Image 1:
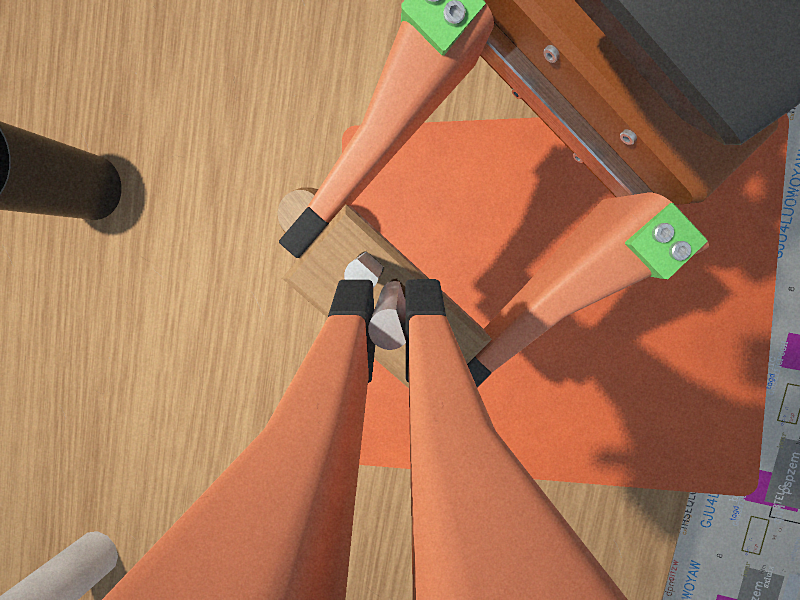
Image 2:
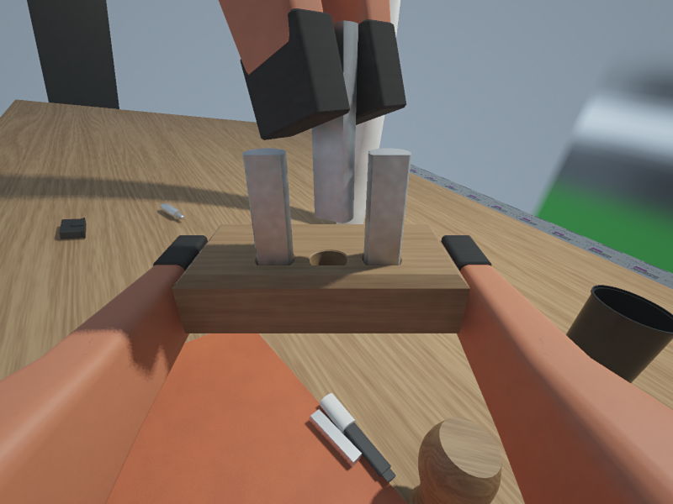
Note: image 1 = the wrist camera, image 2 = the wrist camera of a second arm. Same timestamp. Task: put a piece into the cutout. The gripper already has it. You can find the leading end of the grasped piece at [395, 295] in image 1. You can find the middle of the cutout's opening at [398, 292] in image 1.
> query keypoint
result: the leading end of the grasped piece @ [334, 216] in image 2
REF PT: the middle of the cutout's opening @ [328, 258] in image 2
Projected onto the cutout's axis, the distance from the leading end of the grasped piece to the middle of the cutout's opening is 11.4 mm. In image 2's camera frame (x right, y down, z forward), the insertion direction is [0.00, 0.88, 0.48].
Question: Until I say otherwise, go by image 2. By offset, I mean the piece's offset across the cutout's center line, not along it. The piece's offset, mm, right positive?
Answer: 1.4 mm

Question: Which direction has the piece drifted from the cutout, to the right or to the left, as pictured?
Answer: It has drifted to the right.

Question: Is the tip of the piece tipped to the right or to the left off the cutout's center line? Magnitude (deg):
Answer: 0°

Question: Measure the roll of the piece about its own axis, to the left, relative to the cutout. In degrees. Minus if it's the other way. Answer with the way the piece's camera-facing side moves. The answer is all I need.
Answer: +31

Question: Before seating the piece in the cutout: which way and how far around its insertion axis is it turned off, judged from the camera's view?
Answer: clockwise 31°

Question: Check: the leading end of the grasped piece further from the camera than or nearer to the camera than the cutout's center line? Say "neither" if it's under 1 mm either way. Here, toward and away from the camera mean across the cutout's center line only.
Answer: neither
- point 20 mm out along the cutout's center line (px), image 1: [398, 304]
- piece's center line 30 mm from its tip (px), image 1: [390, 320]
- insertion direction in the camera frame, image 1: [0.01, -0.19, 0.98]
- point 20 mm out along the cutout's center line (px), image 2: [327, 180]
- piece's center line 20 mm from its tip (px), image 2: [333, 126]
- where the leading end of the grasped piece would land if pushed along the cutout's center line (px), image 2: [334, 258]
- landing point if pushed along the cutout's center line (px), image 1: [395, 289]
